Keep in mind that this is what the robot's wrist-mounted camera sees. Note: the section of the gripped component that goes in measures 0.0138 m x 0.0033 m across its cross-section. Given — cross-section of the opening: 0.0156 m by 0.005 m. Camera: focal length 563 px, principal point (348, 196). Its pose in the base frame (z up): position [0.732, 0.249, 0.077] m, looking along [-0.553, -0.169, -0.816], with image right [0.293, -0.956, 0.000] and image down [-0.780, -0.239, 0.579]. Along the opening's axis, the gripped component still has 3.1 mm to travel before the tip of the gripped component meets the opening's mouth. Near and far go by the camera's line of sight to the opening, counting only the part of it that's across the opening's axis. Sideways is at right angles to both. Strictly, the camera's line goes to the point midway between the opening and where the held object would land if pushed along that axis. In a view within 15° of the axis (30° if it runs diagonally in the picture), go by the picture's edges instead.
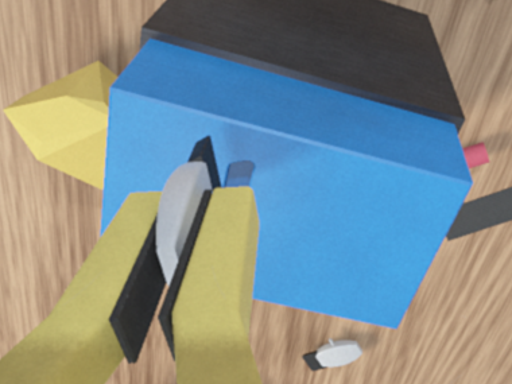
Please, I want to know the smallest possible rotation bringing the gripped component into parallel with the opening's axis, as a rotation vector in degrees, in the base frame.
[-1, -2, 0]
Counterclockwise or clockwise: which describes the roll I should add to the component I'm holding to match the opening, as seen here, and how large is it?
Clockwise, 21°.
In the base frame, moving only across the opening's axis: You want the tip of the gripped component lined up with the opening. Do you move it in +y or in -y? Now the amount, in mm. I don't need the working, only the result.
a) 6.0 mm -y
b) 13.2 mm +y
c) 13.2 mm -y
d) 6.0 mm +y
a
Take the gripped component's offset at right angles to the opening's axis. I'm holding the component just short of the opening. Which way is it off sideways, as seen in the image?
Left.
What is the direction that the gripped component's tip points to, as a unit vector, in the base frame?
[-0.04, 0.01, -1.00]
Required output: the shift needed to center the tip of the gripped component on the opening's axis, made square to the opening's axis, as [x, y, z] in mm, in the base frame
[-6.7, -6.0, 0.0]
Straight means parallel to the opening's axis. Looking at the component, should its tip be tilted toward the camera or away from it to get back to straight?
toward
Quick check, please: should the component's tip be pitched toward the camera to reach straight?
Yes
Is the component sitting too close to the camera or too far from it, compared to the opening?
Too close
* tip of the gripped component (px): (209, 165)
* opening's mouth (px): (235, 189)
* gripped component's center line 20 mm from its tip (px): (187, 224)
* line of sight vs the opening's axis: 36°
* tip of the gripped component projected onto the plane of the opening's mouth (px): (212, 157)
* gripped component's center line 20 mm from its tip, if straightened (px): (185, 227)
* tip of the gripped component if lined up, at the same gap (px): (233, 198)
